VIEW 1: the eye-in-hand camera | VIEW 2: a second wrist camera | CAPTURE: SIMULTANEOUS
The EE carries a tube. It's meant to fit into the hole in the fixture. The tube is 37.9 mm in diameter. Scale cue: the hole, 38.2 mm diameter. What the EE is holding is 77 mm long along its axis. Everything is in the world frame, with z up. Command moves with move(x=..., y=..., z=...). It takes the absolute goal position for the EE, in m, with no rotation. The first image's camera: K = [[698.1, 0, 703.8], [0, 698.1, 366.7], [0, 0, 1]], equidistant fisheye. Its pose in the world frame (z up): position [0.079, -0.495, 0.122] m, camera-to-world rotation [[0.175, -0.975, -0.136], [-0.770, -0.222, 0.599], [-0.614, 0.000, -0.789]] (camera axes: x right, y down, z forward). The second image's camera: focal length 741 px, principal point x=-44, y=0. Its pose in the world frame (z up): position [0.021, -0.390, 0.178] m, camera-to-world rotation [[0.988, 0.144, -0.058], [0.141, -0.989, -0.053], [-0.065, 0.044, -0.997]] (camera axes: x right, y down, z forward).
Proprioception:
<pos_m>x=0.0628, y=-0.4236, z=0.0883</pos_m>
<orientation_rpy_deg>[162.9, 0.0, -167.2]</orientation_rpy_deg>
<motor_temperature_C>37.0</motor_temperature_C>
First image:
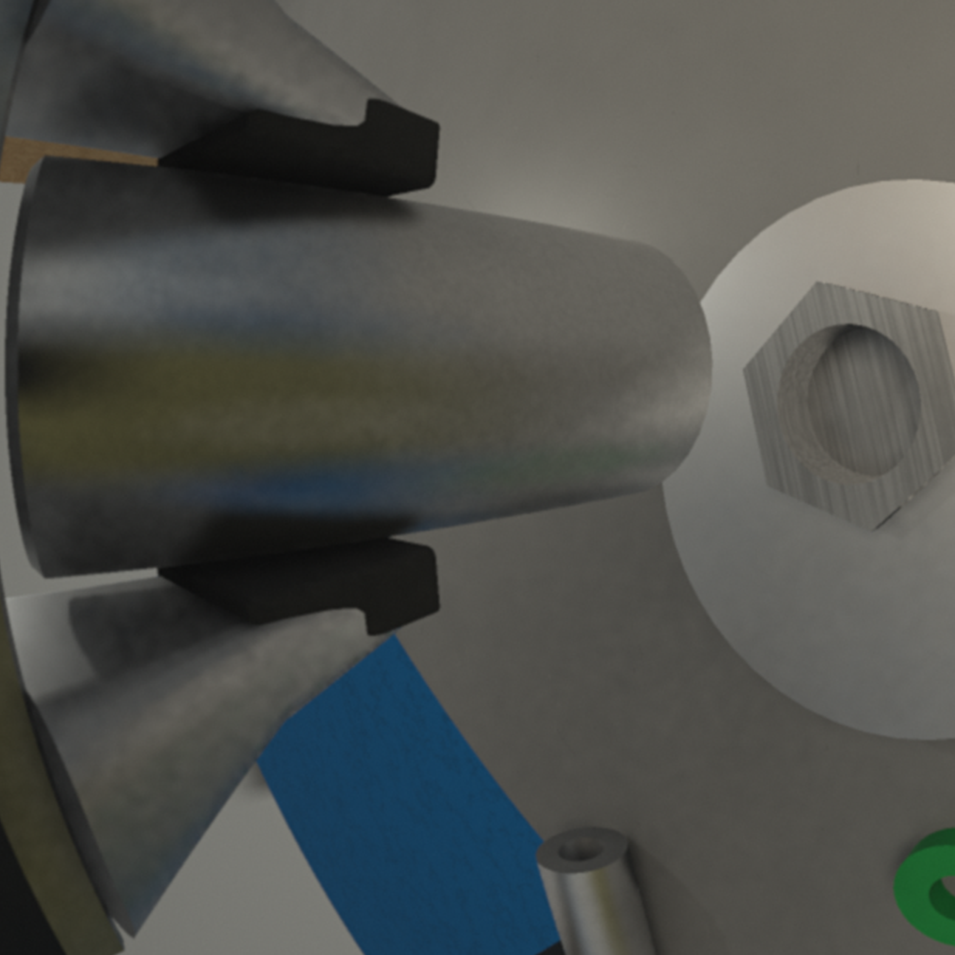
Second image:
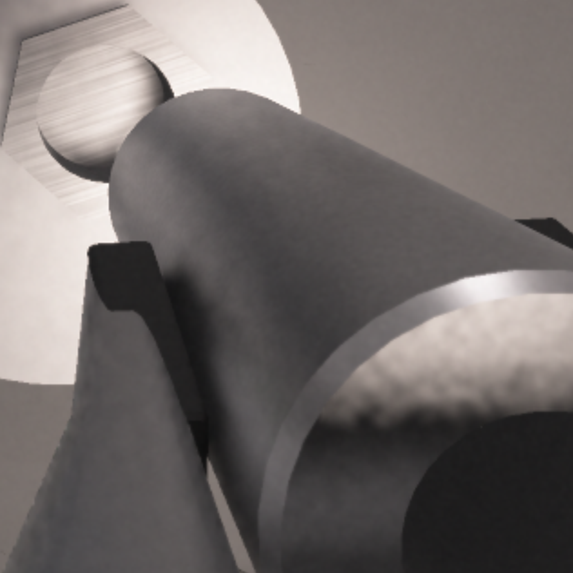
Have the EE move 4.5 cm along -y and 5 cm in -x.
move(x=0.0128, y=-0.4686, z=0.0883)
